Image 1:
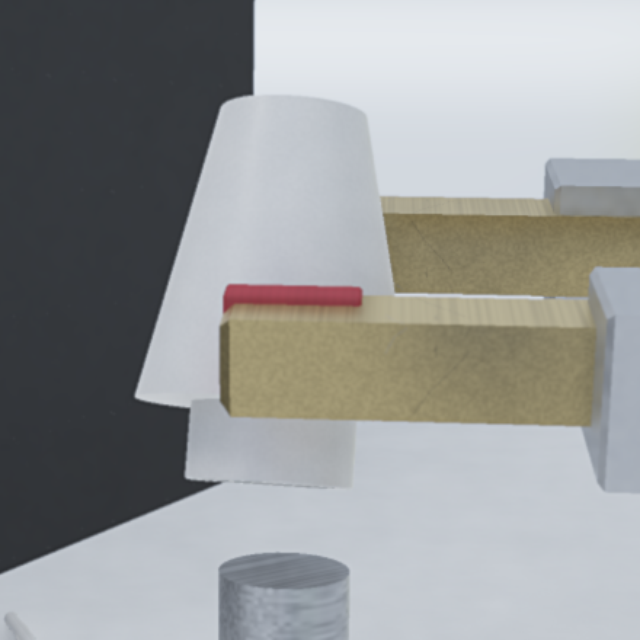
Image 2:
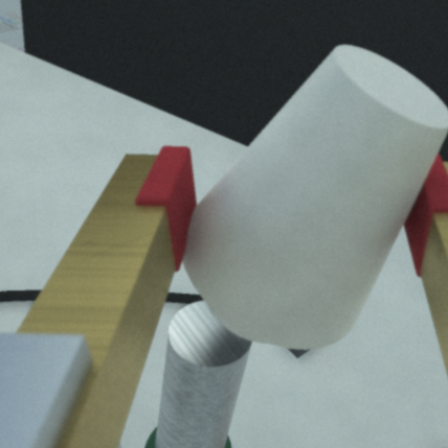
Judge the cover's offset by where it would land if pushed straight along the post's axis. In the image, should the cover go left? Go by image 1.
No
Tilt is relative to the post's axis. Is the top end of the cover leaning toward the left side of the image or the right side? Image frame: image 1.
Right side
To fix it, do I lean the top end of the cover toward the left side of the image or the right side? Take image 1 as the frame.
Left side
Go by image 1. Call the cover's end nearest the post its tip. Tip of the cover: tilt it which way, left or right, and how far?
3° to the right
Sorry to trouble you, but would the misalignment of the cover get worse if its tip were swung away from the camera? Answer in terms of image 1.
No
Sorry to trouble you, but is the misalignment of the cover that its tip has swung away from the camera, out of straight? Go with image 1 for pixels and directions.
No
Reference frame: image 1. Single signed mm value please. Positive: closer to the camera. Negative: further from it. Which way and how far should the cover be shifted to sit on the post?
9.4
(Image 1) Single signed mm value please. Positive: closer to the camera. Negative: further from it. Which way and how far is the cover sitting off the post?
-9.4
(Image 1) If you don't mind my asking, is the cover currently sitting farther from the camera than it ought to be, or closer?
farther
